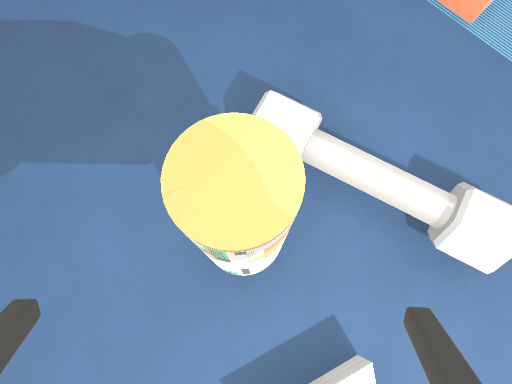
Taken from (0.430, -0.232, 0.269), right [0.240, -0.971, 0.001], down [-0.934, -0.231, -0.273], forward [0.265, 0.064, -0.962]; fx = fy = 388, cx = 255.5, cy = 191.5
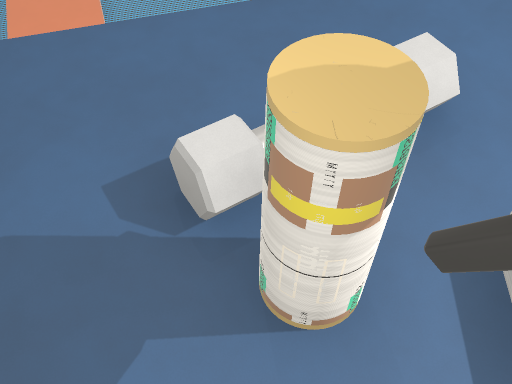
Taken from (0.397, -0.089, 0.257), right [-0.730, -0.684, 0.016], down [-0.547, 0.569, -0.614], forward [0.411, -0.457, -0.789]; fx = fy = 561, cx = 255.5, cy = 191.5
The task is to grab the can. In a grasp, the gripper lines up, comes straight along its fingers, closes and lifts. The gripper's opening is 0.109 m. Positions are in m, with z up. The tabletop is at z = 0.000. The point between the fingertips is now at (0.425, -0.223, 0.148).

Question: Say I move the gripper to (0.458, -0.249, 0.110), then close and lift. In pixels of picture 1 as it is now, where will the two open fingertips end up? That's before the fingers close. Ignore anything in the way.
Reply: (178, 240) and (444, 245)

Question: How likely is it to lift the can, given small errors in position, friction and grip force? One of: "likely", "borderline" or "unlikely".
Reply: unlikely
